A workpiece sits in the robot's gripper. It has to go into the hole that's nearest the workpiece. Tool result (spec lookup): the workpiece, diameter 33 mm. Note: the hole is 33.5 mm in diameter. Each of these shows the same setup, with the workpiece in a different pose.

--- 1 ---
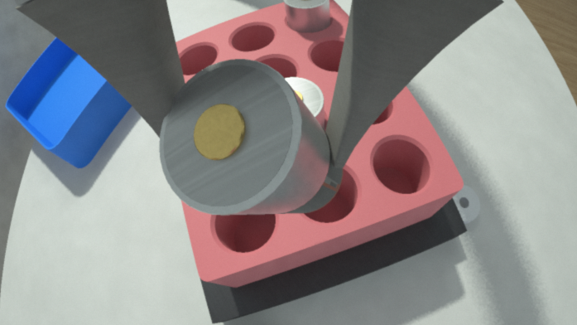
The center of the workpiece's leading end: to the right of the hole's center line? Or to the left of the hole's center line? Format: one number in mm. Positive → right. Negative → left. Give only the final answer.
-11

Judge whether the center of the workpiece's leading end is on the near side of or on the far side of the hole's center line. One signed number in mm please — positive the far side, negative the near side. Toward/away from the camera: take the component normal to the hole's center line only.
-7

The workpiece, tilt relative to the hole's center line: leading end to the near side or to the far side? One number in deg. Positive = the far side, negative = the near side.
+17
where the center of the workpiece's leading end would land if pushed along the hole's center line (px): [306, 204]
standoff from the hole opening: 40 mm

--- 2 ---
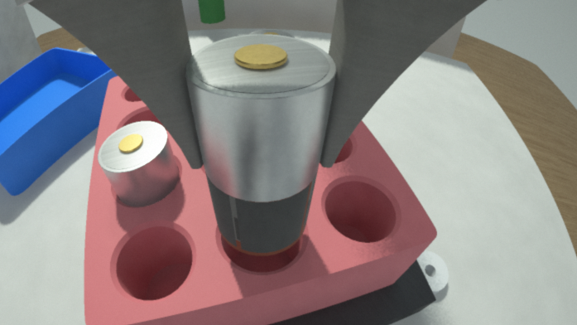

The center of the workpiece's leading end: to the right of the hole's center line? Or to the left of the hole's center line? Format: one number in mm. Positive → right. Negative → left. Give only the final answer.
0

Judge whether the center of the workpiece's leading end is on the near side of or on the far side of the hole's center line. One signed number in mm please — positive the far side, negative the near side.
0

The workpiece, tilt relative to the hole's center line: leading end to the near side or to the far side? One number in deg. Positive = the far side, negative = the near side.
0
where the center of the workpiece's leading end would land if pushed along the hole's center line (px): [261, 232]
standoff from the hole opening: 11 mm

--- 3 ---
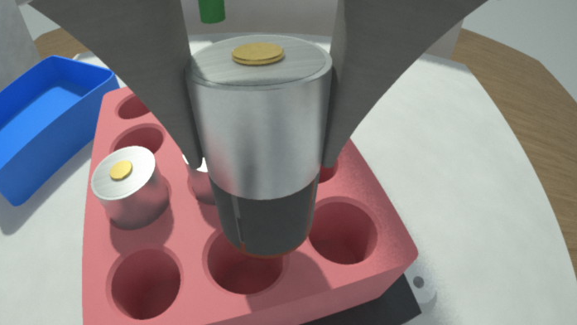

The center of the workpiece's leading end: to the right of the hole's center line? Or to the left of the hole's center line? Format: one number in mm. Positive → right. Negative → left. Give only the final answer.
+9

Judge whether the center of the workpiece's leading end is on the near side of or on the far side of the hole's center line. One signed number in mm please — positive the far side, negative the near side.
+3

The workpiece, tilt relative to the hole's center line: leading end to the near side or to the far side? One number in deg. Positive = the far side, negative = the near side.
-4
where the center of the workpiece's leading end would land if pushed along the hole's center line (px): [266, 247]
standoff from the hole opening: 22 mm

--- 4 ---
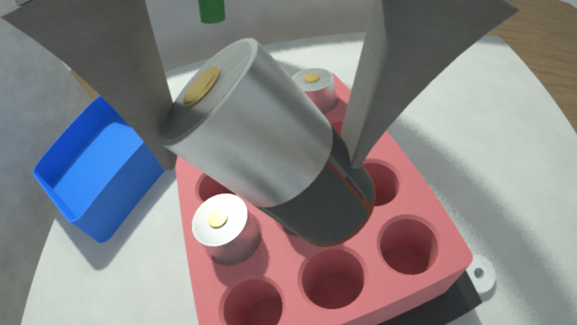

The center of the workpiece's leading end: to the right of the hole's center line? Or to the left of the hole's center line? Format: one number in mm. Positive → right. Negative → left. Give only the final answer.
+4

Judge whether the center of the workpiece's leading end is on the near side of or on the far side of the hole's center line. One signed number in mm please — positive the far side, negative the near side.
+6

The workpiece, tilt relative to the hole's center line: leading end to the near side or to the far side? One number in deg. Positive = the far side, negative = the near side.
-1
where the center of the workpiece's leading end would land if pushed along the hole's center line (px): [339, 264]
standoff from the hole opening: 58 mm

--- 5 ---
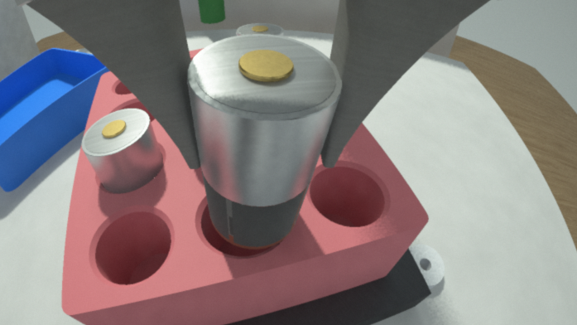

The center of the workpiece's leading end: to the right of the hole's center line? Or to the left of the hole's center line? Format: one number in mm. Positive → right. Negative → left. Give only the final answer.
+4

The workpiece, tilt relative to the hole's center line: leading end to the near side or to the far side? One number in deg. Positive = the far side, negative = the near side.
+8
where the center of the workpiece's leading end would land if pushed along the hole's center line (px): [254, 215]
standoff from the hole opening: 4 mm

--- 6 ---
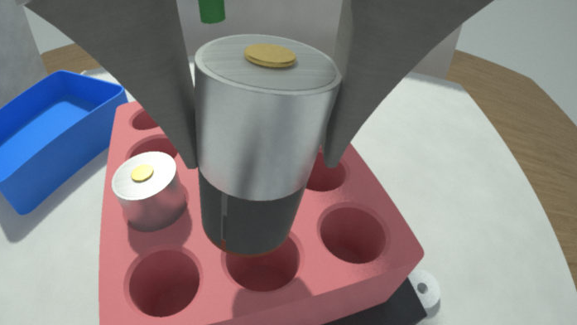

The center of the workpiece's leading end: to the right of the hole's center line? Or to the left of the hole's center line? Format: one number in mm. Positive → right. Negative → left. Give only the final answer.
-6

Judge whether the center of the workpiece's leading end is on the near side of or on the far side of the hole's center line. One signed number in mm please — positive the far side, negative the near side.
0

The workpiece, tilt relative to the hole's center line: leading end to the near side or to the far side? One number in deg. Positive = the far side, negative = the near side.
+2
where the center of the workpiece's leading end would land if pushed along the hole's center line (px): [249, 256]
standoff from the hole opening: 27 mm

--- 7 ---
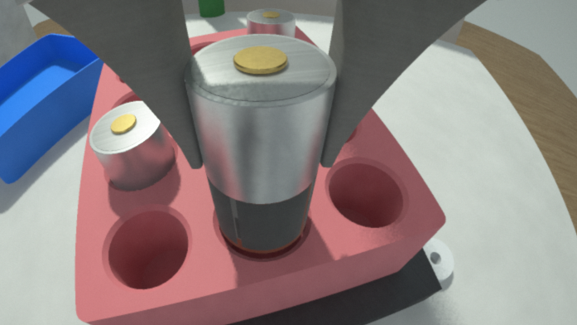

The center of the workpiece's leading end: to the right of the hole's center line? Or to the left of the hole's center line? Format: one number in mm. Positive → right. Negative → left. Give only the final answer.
0

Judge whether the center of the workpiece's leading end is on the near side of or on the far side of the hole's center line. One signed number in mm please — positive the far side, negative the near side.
0

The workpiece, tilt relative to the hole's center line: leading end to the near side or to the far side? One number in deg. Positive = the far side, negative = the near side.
0
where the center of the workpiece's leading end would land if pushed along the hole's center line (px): [262, 215]
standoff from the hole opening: 2 mm

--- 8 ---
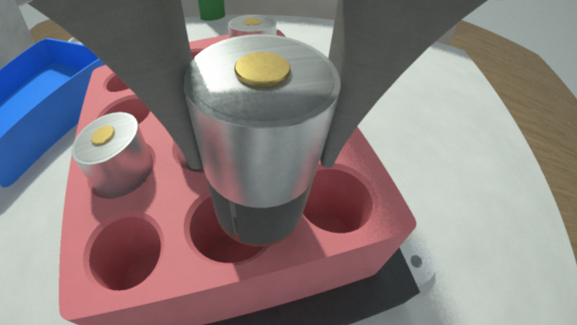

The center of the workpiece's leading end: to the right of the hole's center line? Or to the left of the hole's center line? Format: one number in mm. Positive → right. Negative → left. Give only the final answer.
+12

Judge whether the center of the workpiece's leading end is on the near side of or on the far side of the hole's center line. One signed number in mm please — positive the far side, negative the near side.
+1

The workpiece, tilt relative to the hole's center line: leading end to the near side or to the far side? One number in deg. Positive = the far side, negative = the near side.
+6
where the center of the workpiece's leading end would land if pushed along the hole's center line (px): [259, 215]
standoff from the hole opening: 7 mm
